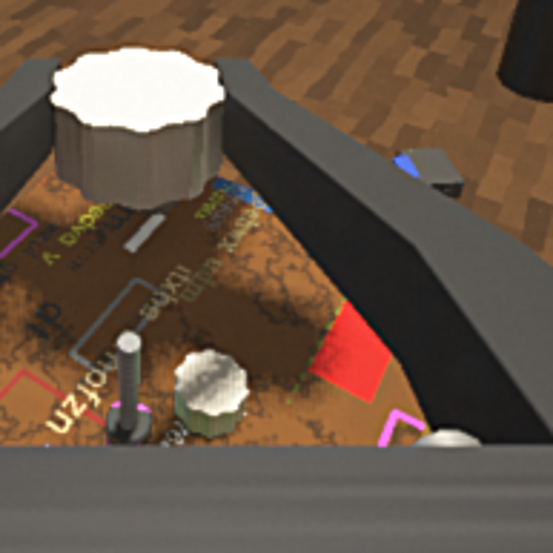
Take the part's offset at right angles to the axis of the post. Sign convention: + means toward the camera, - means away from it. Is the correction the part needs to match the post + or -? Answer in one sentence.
The correction is -.
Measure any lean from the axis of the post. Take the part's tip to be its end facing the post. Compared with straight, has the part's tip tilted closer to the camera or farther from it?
Closer to the camera.
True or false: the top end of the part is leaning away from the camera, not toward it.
True
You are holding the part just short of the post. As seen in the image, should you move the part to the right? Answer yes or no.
No
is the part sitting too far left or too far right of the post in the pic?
too far right
